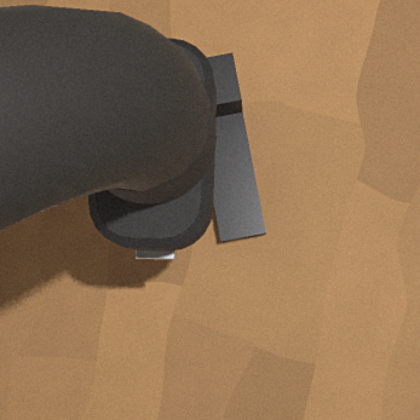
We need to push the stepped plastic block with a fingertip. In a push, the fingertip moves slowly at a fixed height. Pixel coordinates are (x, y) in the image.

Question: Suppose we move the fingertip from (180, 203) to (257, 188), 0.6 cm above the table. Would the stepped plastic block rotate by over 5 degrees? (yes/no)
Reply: yes
